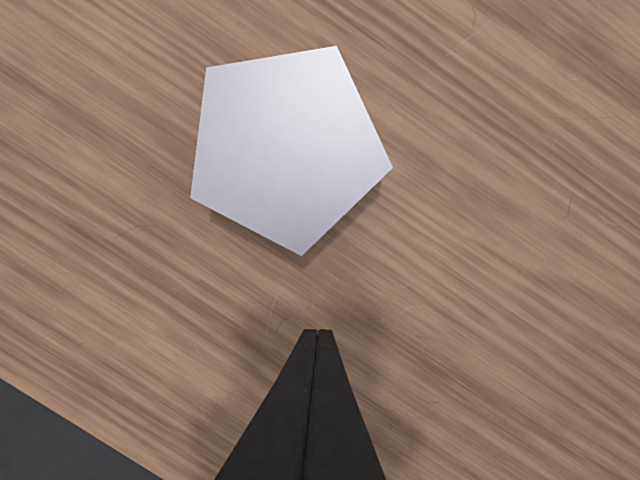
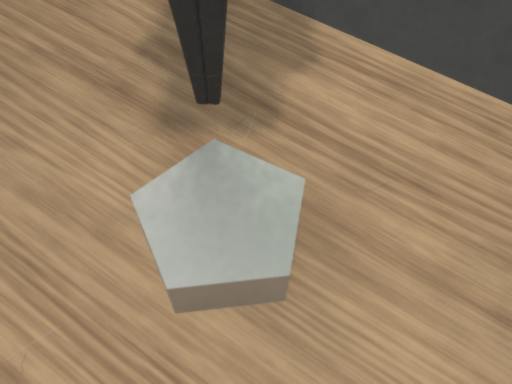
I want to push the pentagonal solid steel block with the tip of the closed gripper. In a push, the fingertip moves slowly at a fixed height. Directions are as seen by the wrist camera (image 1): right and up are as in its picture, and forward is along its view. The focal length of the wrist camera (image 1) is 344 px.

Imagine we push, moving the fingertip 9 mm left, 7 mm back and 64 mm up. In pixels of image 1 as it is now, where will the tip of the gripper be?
(296, 197)

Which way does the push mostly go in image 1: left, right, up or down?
up

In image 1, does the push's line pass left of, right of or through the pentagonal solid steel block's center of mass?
Through it

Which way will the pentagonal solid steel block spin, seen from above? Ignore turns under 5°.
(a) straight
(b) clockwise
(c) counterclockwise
a

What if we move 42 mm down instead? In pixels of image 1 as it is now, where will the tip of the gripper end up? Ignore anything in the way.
(317, 432)
